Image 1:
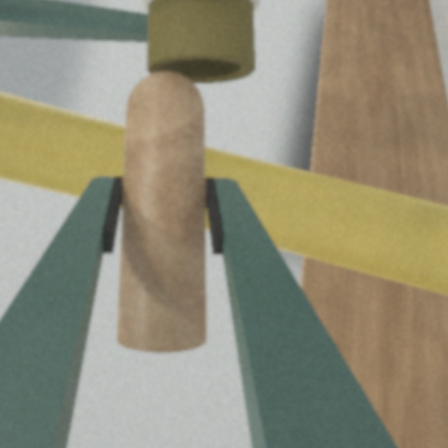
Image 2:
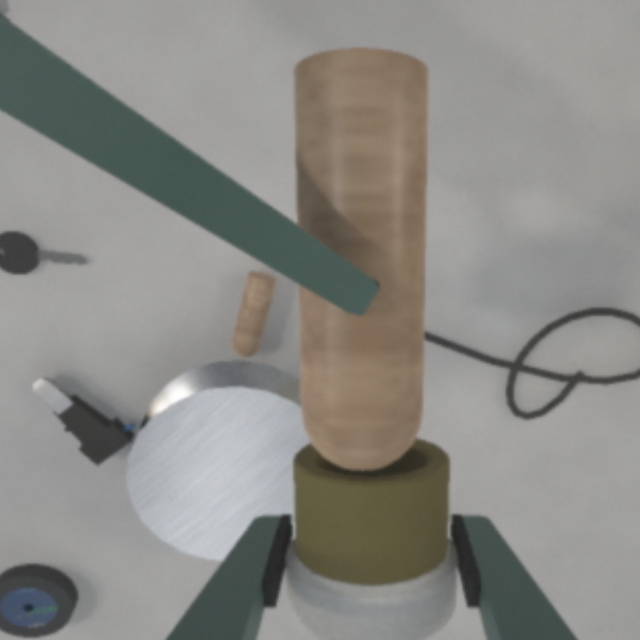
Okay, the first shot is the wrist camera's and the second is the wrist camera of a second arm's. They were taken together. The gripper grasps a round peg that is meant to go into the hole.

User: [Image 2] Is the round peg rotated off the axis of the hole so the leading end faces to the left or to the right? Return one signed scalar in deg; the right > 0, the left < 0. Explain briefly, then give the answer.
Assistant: Leading end at (362, 465)
30 mm back along its center line: (361, 239)
If it were straight, that would be at (361, 239)
The difference has a component of 0.0 px to the right
At about 7.89 px/mm, that's 0.0 / 7.89 = 0.0 mm
Its back end leans asin(0.0 / 30) = 0° that way
Final answer: 0
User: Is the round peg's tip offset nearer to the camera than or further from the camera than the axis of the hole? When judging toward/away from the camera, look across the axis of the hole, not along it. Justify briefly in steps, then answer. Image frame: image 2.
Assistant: Image 2: leading end at (362, 465), hole at (371, 454)
Image 1: leading end at (166, 73), hole at (200, 71)
Let g be the gap along the axis, d the offset away from image 2's camera, and s the offset to the right in image 2
s ≈ -1.3 mm
In image 2 it looks -1.6 mm out along the axis: 0.95 g + 0.31 d = -1.6
In image 1 it looks -7.3 mm across the axis (right is positive): 1.0 d - 0.07 s = -7.3
Solving: g = 0.7 mm, d = -7.4 mm
Final answer: nearer
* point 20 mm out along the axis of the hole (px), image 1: (201, 167)
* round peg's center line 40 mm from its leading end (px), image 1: (162, 280)
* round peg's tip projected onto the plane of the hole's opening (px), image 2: (362, 471)
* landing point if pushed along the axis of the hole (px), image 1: (166, 69)
